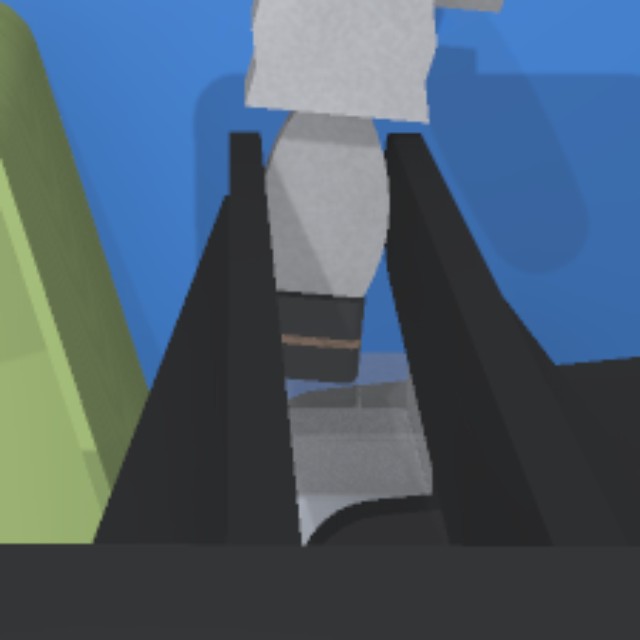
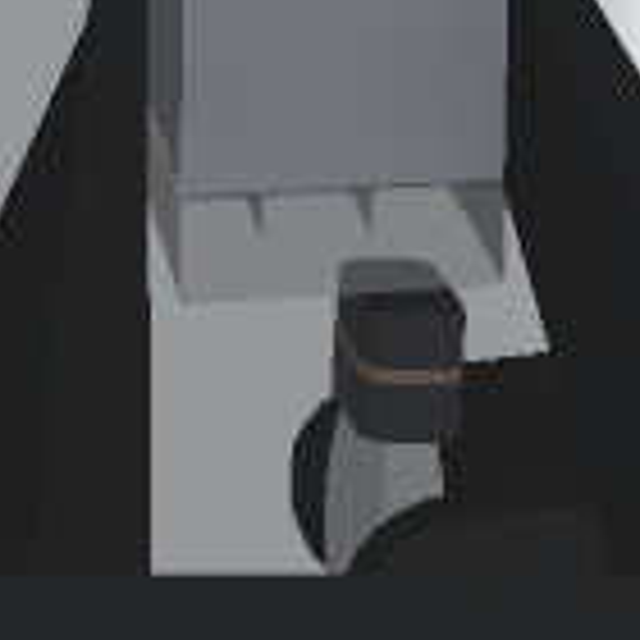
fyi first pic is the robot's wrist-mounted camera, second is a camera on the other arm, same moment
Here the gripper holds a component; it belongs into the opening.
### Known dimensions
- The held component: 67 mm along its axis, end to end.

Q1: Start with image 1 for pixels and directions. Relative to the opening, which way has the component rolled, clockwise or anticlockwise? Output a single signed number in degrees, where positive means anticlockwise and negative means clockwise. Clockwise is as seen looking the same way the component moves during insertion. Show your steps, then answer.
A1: Across its leading end, its midline runs from (262, 364) to (353, 373)
Matched to the opening, that would run from (262, 365) to (353, 372)
So it's rolled about 2° clockwise
So: -2
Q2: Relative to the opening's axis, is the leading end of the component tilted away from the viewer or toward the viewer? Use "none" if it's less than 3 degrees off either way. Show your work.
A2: Leading end at (308, 368)
30 mm back along its center line: (333, 100)
If it were straight, that would be at (311, 104)
The difference has a component of 6.8 px away from the viewer
At about 2.7 px/mm, that's 6.8 / 2.7 = 2.5 mm
Its back end leans asin(2.5 / 30) = 5° that way, so its leading end points toward the viewer
So: toward
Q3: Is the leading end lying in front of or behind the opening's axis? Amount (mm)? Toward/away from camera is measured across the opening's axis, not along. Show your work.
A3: Image 1: leading end at (308, 368), opening at (312, 391)
Image 2: leading end at (402, 285), opening at (306, 215)
Let g be the gap along the axis, d the offset away from image 1's camera, and s the offset to the right in image 1
s ≈ -0.5 mm
In image 1 it looks 2.3 mm out along the axis: 0.9 g + 0.44 d = 2.3
In image 2 it looks 6.7 mm across the axis (right is positive): -0.96 d + 0.27 s = 6.7
Solving: g = 6.0 mm, d = -7.1 mm
So: 7.1 mm in front
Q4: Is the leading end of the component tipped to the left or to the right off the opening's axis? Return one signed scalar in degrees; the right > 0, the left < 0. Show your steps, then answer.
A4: Leading end at (308, 368)
30 mm back along its center line: (333, 100)
If it were straight, that would be at (311, 104)
The difference has a component of 22.6 px to the right
At about 9.37 px/mm, that's 22.6 / 9.37 = 2.4 mm
Its back end leans asin(2.4 / 30) = 5° that way, so its leading end points to the left
So: -5
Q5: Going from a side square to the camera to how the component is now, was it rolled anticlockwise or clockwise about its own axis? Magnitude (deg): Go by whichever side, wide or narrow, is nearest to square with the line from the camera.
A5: 4 degrees anticlockwise
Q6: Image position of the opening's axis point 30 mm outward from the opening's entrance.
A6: (315, 138)
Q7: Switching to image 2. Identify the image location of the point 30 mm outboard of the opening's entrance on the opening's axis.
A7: (301, 612)
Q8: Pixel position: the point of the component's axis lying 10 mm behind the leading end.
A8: (391, 423)
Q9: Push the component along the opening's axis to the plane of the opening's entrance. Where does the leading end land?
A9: (403, 203)
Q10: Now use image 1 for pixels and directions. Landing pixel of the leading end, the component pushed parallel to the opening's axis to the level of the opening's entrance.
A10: (307, 420)
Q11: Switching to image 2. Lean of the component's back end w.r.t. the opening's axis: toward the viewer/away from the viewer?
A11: toward
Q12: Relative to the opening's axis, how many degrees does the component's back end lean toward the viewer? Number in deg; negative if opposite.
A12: +6
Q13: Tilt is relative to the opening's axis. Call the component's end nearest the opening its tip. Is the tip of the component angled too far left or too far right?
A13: Too far right
